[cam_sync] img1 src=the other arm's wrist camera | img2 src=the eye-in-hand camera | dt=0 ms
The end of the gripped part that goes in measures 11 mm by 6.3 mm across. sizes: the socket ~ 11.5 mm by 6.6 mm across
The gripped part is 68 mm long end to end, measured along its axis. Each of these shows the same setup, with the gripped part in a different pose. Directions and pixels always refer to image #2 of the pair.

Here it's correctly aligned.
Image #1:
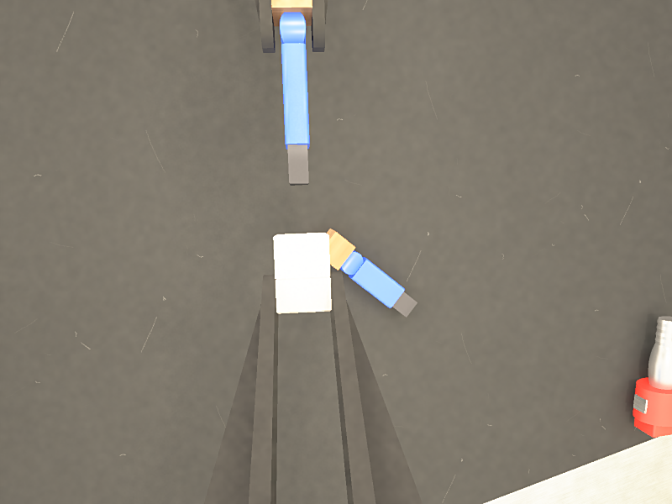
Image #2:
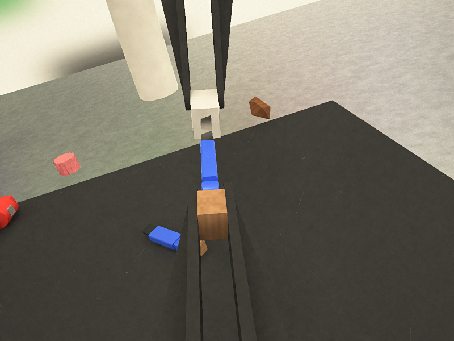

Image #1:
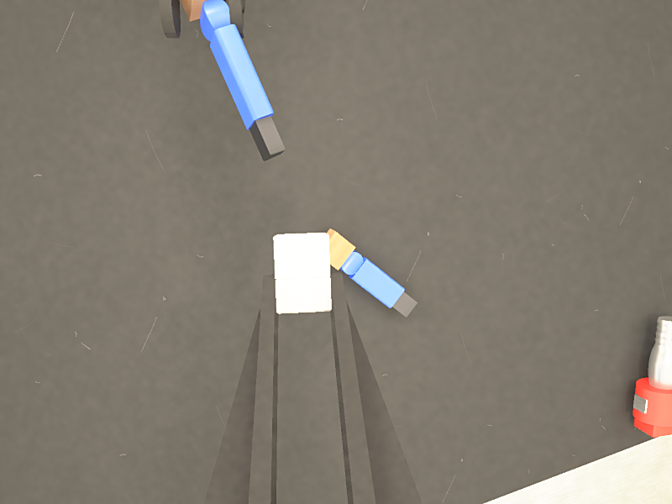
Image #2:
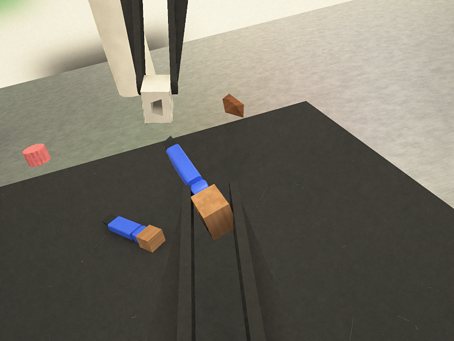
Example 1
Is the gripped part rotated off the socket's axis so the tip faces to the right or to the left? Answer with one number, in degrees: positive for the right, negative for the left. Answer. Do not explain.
-21
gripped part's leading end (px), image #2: (168, 145)
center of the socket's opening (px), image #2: (156, 107)
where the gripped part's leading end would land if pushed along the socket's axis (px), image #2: (170, 120)
